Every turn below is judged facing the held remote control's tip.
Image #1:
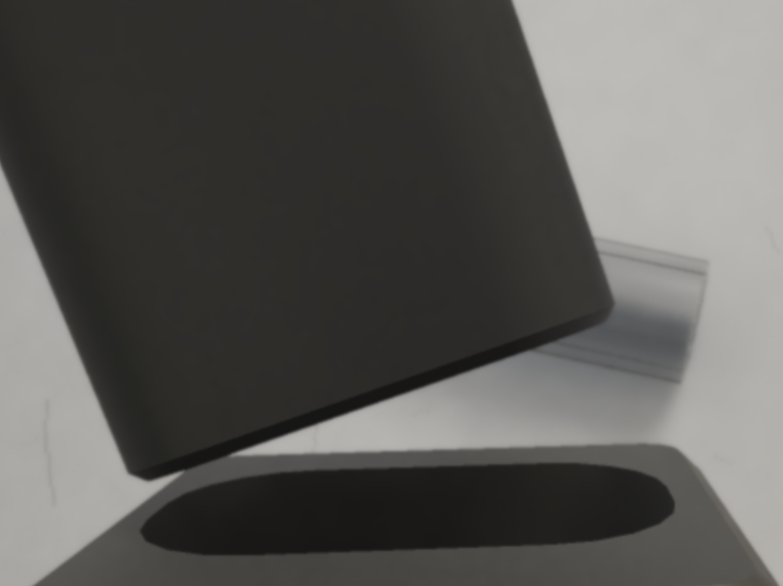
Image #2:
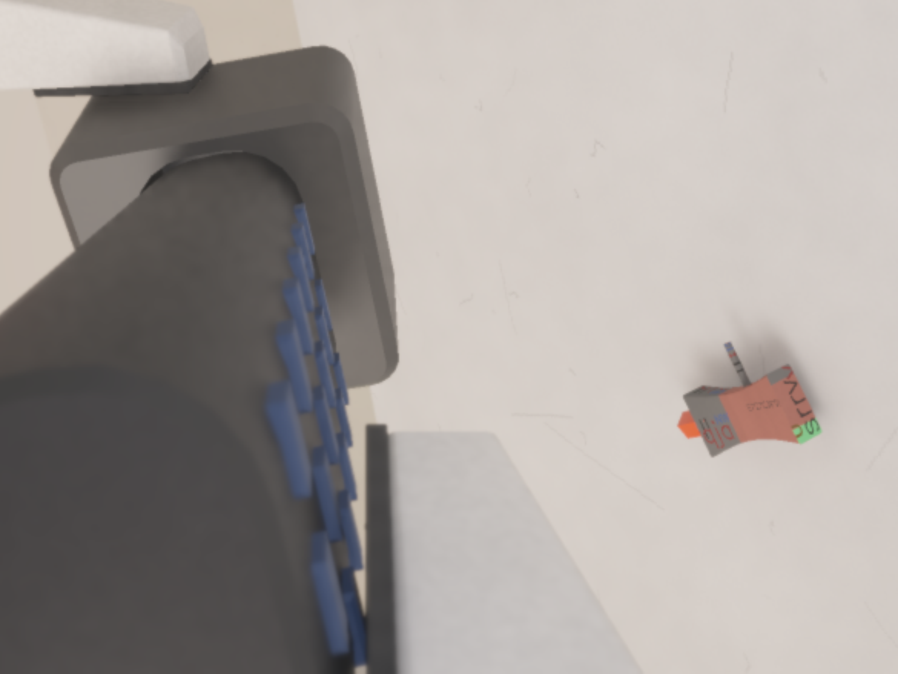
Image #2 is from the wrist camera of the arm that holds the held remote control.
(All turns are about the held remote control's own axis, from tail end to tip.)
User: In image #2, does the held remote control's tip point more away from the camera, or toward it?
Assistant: away
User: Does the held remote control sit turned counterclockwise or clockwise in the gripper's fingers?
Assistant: clockwise
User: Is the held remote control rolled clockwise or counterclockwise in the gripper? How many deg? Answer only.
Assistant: 12° clockwise
